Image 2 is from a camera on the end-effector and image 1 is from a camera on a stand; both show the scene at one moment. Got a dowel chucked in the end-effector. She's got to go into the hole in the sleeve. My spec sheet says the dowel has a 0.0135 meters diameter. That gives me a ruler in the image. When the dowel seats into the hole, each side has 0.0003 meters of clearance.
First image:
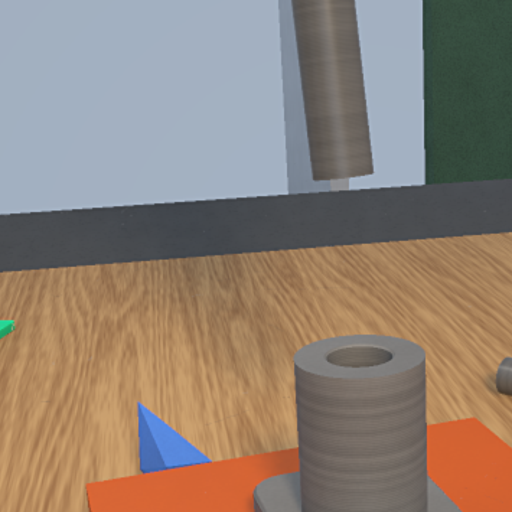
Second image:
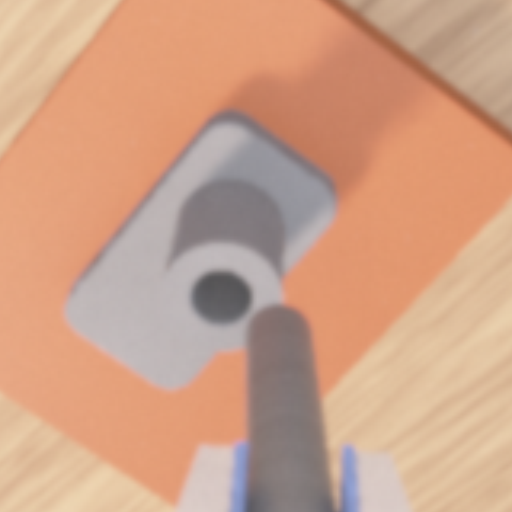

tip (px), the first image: (343, 176)
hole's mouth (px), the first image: (359, 355)
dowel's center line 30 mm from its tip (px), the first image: (327, 35)
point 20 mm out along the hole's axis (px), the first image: (356, 263)
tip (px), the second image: (279, 336)
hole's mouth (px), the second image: (221, 298)
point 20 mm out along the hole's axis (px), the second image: (216, 345)
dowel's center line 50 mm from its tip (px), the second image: (287, 471)
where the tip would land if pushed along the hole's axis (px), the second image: (281, 253)
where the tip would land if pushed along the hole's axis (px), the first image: (348, 330)
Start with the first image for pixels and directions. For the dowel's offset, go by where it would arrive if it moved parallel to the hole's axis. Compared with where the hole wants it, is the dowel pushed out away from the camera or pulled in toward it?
Pushed out
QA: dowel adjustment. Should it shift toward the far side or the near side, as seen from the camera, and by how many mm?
Near side, 17.6 mm
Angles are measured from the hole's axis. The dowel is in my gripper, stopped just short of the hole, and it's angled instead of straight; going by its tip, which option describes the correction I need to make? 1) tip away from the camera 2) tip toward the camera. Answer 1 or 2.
1
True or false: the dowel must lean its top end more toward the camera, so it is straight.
True
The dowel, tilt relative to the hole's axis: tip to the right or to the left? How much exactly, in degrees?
right, 5°
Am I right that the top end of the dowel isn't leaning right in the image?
Yes
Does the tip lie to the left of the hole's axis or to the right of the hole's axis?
left
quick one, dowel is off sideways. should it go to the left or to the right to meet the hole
to the right
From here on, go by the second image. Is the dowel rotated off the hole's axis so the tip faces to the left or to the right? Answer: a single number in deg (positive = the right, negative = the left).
-2
